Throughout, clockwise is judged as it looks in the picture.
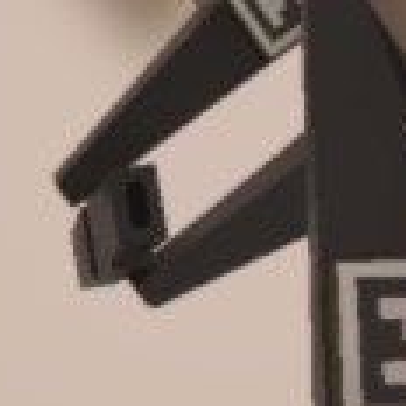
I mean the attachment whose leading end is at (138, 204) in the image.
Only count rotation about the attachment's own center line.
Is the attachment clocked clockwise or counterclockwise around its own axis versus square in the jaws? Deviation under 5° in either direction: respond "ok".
Clockwise
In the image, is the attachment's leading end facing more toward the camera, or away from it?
Toward
